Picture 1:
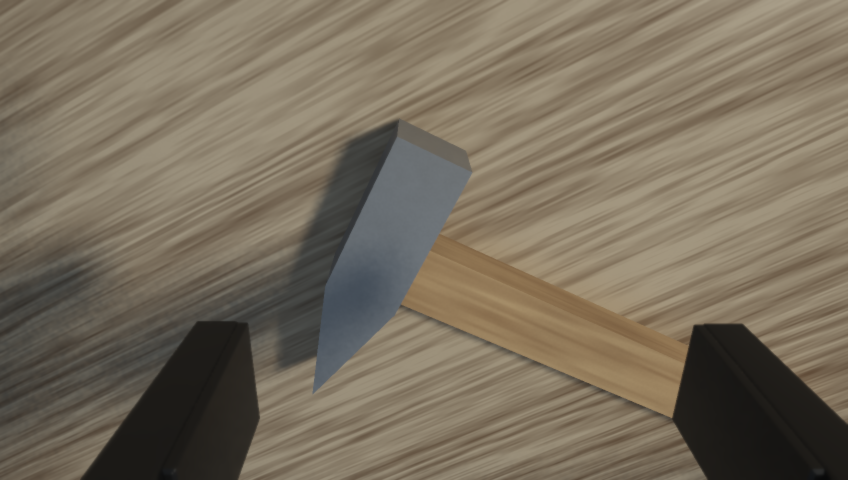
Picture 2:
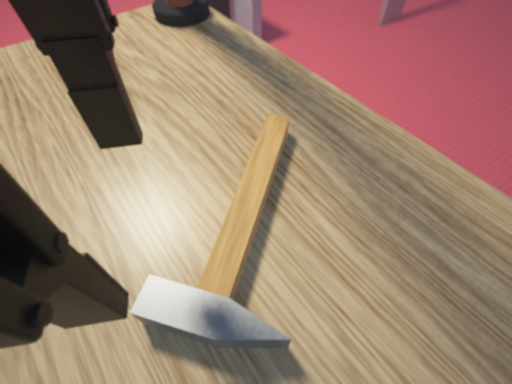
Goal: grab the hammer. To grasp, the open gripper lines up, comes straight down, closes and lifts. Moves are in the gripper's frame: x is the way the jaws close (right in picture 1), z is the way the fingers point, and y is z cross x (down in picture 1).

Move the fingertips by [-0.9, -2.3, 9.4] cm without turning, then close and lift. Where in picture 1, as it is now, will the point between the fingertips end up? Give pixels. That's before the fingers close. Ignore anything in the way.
[417, 126]

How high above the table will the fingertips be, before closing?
1.9 cm

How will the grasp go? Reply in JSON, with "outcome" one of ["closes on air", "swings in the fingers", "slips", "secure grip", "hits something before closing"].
{"outcome": "slips"}
